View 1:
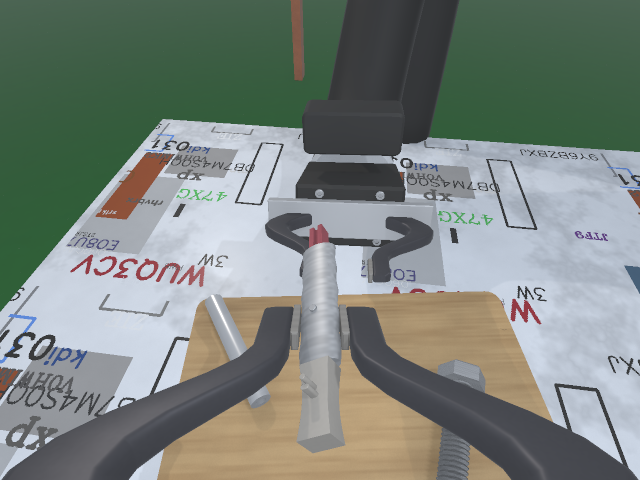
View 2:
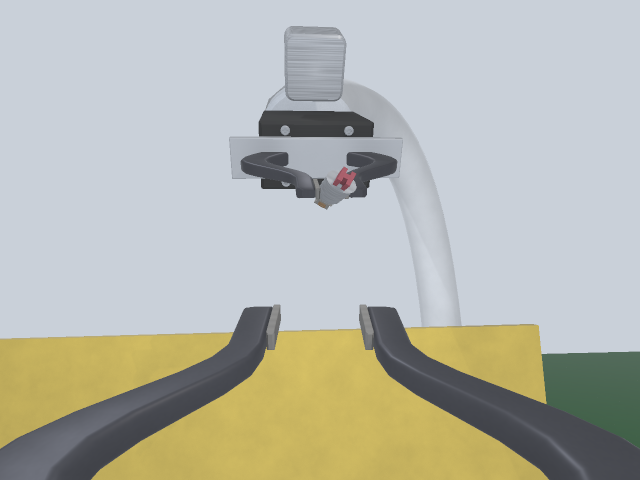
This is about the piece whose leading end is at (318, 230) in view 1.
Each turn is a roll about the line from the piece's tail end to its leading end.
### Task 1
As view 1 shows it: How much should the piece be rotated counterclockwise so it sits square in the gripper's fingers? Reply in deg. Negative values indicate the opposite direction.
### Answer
-30
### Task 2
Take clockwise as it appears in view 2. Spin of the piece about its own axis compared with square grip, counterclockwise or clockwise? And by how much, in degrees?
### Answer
Clockwise, 30 degrees
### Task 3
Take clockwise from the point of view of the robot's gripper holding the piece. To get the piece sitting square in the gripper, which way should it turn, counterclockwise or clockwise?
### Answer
Clockwise
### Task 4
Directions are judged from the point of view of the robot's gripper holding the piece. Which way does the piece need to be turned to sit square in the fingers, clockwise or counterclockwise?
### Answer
Clockwise
